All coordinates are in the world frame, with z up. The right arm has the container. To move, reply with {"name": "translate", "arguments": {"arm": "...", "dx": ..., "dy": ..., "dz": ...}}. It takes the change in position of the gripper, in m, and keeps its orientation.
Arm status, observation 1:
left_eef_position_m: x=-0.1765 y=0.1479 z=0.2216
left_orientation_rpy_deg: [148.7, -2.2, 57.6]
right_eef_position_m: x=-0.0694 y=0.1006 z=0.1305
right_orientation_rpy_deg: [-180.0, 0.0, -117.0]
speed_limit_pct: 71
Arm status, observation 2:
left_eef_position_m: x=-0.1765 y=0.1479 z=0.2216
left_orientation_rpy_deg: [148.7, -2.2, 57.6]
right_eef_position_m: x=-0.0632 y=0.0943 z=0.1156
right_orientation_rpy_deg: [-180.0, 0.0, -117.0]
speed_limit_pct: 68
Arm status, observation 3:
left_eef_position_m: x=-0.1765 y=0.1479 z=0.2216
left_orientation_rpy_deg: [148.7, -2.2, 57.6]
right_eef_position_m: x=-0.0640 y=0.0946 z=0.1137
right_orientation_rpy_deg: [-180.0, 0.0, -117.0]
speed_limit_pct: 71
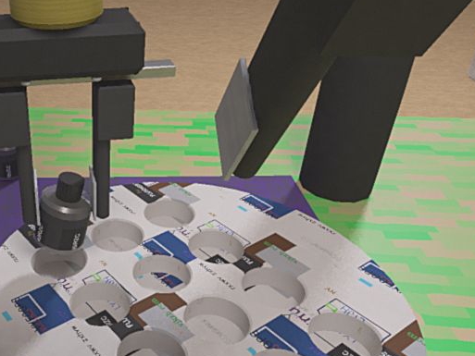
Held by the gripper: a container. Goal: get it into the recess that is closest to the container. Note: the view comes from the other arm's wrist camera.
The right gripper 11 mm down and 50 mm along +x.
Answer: {"name": "translate", "arguments": {"arm": "right", "dx": 0.0500, "dy": 0.0000, "dz": -0.0110}}
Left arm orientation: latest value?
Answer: [148.7, -2.2, 57.6]
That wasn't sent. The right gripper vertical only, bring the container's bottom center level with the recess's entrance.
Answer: {"name": "translate", "arguments": {"arm": "right", "dx": 0.0000, "dy": 0.0000, "dz": -0.0193}}
